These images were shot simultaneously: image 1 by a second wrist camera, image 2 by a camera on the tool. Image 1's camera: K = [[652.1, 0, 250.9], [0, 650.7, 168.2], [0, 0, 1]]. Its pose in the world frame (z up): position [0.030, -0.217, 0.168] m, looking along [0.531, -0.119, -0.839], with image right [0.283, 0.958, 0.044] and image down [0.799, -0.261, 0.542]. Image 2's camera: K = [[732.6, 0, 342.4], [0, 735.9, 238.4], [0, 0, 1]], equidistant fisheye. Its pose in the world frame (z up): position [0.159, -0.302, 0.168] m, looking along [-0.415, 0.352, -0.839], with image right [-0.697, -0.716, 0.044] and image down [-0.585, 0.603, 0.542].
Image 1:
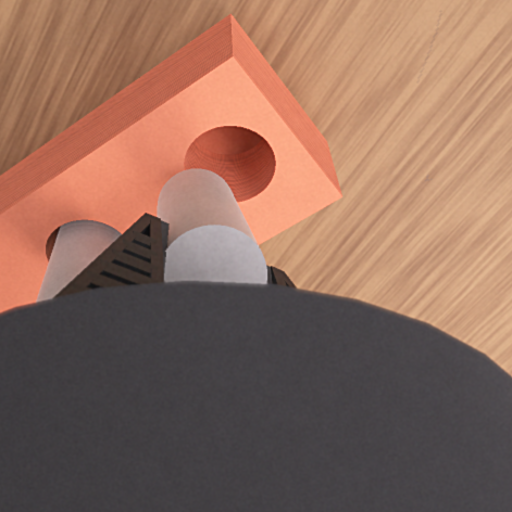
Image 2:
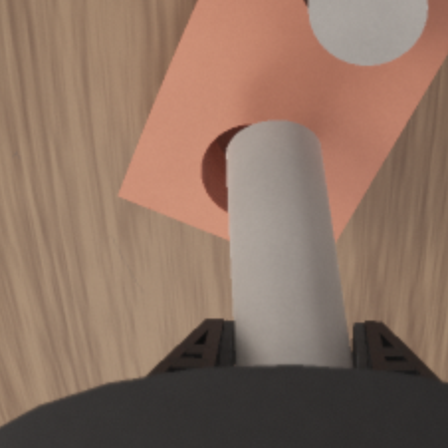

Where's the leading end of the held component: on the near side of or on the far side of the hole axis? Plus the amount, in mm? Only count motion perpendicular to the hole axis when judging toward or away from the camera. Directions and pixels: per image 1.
Far side, 6.1 mm
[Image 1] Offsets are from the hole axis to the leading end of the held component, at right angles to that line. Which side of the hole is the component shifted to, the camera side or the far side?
The far side, 6.1 mm.
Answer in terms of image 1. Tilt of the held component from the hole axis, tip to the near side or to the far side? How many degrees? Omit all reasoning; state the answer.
Far side, 22°
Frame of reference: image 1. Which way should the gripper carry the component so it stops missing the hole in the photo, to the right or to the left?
It should carry it to the right.
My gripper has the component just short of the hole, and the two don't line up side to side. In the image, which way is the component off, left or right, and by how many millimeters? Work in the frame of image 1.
Left, 8.4 mm
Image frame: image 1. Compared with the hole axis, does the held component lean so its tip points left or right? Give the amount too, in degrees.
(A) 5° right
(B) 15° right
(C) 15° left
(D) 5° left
D
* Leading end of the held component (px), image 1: [196, 206]
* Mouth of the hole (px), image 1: [230, 165]
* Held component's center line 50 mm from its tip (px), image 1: [212, 276]
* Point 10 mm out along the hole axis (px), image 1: [230, 188]
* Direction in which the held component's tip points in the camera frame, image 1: [-0.14, -0.19, 0.97]
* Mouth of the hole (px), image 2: [254, 173]
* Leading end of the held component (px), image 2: [274, 153]
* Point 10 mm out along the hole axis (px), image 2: [251, 196]
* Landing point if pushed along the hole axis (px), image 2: [275, 134]
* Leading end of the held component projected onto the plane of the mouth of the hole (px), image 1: [197, 185]
